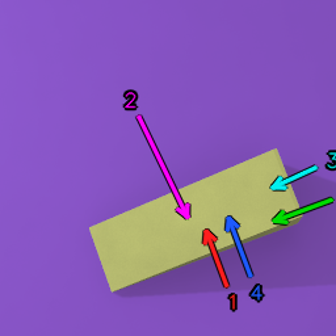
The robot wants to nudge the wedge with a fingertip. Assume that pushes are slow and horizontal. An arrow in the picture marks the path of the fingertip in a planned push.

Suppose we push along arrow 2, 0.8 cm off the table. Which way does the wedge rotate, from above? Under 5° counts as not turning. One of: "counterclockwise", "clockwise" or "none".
counterclockwise

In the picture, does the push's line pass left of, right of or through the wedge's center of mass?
Left of it

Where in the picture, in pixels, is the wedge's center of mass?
[218, 213]

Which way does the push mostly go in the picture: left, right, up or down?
down
